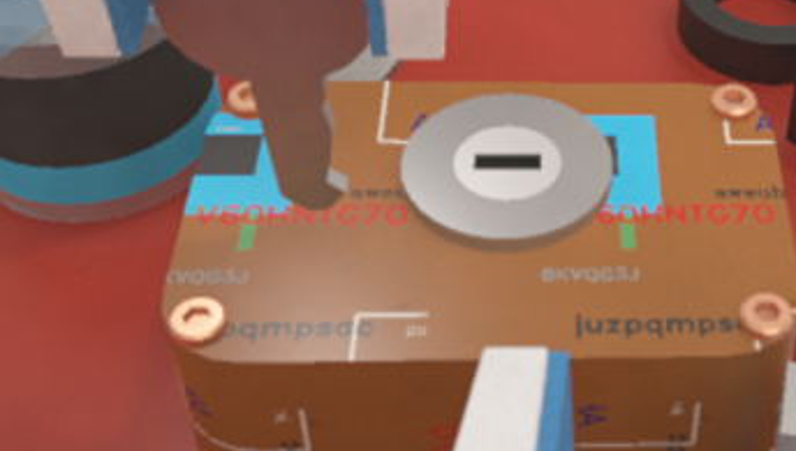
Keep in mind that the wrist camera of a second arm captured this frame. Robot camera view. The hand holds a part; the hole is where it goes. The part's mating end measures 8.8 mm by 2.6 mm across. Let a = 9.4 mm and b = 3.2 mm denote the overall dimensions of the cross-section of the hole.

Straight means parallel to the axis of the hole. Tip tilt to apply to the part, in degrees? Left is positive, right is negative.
+4.4°

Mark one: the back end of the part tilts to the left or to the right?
left

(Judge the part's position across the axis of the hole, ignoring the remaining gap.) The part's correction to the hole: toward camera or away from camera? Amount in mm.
Away from camera, 6.1 mm.

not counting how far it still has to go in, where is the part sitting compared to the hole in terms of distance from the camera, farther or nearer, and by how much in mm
nearer, 6.1 mm

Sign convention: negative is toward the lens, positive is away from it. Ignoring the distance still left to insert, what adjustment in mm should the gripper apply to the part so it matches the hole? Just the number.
6.1

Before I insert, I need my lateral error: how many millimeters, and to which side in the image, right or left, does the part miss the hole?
25.3 mm, left

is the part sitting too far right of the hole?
no
